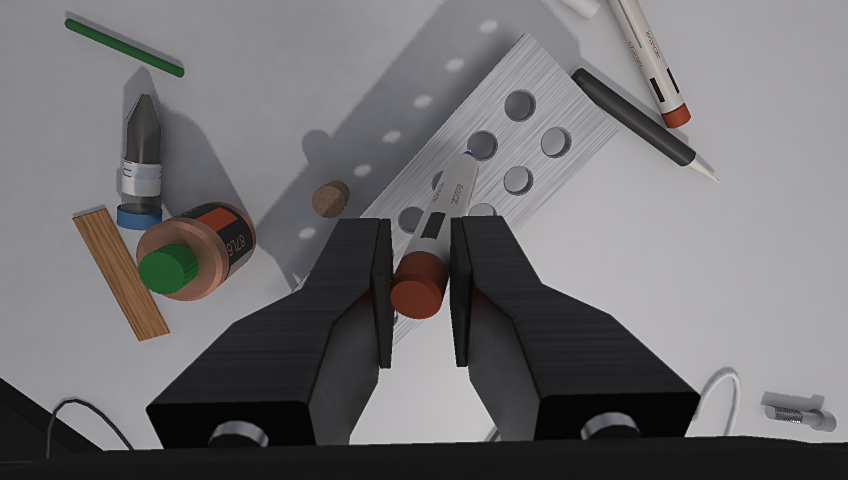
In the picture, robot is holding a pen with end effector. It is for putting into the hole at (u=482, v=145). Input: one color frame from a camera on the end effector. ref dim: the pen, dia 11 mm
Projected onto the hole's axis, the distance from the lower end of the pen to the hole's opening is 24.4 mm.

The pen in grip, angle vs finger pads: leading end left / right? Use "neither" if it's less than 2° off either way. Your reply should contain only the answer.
Right
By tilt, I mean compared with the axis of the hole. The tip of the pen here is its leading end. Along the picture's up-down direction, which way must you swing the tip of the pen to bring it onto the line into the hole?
Downward
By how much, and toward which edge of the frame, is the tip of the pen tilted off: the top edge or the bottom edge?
12° toward the top edge
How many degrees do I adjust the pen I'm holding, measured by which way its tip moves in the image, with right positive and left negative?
-12°
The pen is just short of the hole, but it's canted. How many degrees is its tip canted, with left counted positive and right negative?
-12°
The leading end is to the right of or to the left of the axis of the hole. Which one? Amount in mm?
Left, 8.2 mm
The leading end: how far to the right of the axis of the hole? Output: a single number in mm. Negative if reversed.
-8.2
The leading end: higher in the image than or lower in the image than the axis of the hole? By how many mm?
Lower, 0.1 mm
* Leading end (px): [469, 151]
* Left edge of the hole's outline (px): [468, 145]
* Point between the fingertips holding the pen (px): [421, 261]
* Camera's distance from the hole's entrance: 19.1 cm
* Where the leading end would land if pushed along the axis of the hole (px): [463, 146]
